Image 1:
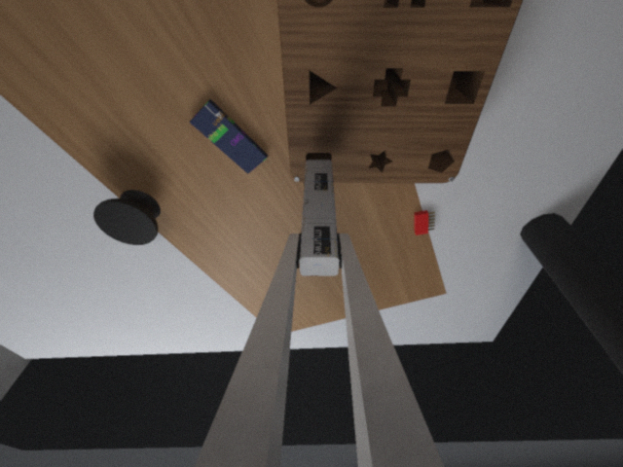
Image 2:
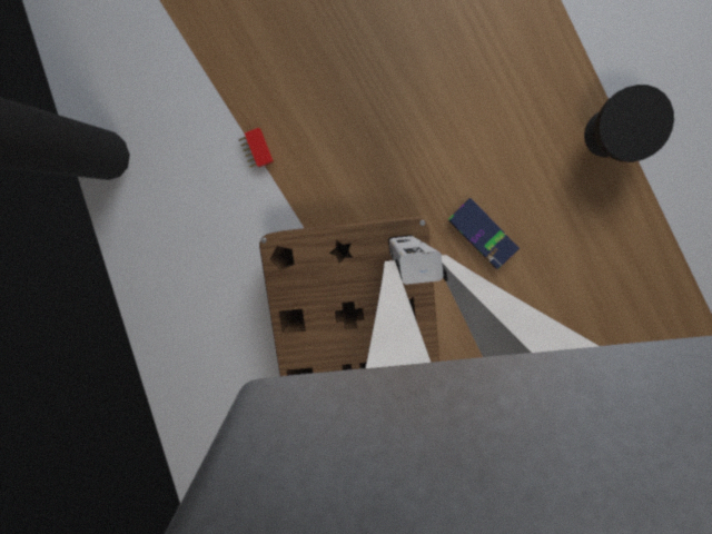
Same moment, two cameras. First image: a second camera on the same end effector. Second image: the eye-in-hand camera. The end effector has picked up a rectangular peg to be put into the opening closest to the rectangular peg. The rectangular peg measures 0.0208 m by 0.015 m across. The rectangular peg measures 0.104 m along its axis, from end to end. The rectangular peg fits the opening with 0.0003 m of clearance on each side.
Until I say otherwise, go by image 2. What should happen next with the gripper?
It's lined up and straight, so push it straight in.

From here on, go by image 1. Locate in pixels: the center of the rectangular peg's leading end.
(318, 168)

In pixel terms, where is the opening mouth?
(318, 161)

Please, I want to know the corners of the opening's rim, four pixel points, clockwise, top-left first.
(305, 152), (331, 152), (331, 169), (306, 169)

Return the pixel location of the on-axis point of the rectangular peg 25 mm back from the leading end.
(318, 185)

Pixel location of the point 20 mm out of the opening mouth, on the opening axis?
(318, 173)

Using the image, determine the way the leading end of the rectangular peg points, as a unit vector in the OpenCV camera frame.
[0.00, -0.67, 0.74]

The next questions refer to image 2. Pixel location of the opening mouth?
(401, 245)

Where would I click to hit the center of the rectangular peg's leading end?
(402, 246)

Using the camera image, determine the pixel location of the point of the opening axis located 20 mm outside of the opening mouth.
(403, 247)

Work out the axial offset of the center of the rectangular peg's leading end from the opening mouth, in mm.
11.5 mm

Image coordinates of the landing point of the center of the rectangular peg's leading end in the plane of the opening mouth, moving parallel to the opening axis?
(401, 245)

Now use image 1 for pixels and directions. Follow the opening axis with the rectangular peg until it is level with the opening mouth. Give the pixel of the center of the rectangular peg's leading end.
(318, 161)
